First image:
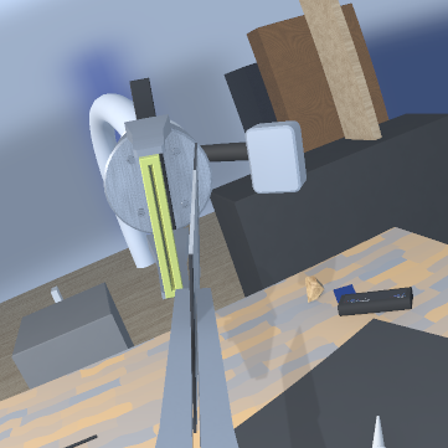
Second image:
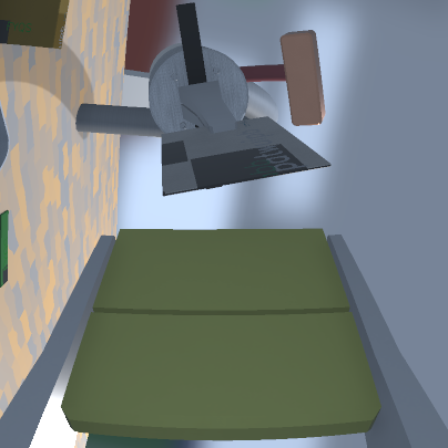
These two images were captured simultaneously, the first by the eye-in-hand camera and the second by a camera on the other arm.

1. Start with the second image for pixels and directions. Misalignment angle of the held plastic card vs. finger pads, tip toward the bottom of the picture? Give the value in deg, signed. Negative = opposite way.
-2.0

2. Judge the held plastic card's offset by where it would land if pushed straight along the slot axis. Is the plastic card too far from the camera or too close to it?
Too close to the camera, by 14 mm.

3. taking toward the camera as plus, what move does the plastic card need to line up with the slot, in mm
-14 mm

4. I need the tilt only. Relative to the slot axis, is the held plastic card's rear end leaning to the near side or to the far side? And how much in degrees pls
far side, 7.0 deg

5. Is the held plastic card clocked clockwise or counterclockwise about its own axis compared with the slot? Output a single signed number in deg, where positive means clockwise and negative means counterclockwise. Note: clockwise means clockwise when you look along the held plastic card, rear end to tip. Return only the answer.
7.4
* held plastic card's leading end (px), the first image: (197, 210)
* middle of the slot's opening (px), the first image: (162, 230)
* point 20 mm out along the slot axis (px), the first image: (164, 245)
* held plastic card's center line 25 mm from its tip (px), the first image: (197, 239)
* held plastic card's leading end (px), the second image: (249, 179)
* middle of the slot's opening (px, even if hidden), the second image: (221, 239)
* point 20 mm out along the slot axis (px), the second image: (221, 207)
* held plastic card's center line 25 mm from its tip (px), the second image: (235, 158)
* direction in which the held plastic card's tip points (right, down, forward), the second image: [0.11, 0.36, -0.93]
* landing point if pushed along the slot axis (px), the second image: (251, 196)
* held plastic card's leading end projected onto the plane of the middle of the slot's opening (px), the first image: (195, 203)

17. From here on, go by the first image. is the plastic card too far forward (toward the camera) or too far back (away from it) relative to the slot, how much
too far forward, 8 mm
